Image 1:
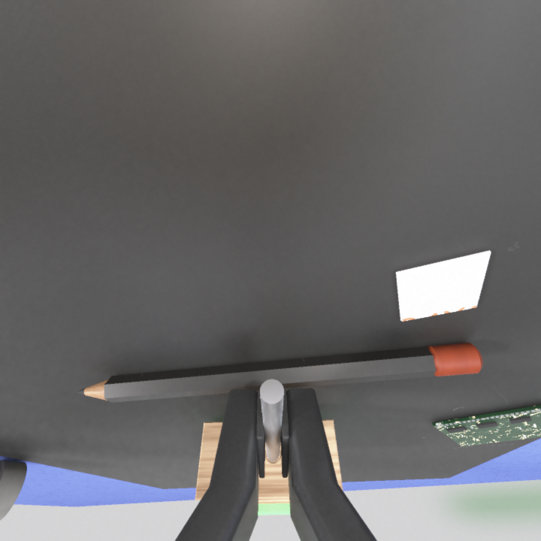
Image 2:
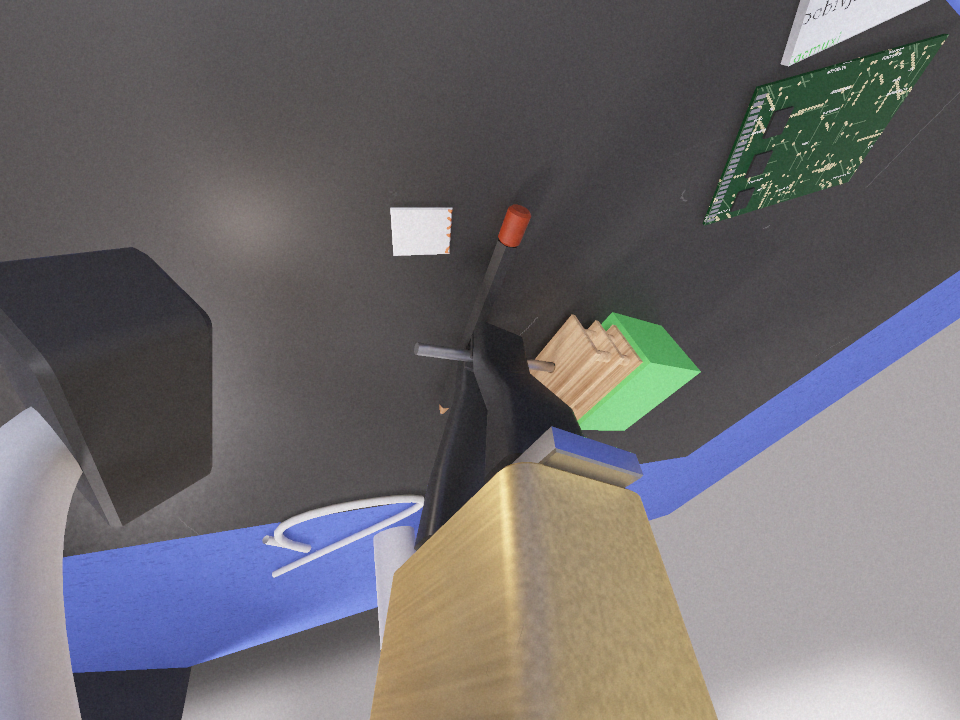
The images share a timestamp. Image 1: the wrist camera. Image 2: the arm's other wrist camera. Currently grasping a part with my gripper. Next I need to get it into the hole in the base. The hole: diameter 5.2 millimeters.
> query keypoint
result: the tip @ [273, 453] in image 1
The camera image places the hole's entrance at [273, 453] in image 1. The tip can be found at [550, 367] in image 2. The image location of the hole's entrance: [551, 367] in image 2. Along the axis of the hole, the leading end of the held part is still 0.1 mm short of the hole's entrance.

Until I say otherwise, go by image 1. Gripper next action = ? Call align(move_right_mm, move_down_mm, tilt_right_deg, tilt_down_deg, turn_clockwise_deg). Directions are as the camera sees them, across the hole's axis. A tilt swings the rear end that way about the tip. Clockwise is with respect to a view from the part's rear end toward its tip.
align(0.0, 0.0, 0, 0, 0)
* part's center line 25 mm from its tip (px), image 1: [272, 439]
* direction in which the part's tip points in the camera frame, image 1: [0.01, 0.65, 0.76]
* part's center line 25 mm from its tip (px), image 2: [509, 361]
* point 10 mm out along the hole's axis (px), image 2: [535, 364]
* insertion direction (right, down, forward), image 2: [0.85, 0.12, 0.51]
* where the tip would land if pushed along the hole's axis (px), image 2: [551, 367]
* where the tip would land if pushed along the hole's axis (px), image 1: [273, 453]

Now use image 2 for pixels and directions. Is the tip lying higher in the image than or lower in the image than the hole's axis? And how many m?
0.0000 m
